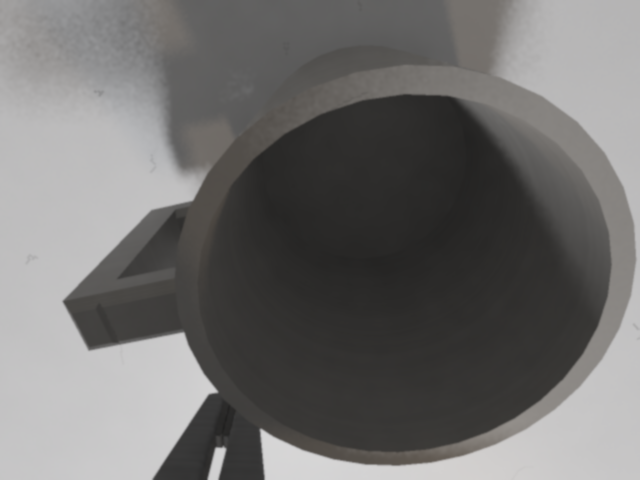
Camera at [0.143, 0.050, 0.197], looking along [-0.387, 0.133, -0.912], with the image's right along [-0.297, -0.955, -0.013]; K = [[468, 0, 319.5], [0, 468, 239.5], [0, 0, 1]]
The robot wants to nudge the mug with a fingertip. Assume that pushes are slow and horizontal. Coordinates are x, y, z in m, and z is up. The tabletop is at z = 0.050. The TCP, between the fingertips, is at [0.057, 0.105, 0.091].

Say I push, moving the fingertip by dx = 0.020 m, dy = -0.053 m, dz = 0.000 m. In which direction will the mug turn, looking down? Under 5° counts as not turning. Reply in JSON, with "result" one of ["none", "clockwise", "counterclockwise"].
{"result": "counterclockwise"}

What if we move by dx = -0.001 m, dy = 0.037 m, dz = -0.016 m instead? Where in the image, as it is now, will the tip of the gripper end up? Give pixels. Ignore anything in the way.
[139, 391]

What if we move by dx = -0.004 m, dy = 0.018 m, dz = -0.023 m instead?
[201, 369]

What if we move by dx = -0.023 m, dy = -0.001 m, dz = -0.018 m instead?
[269, 408]
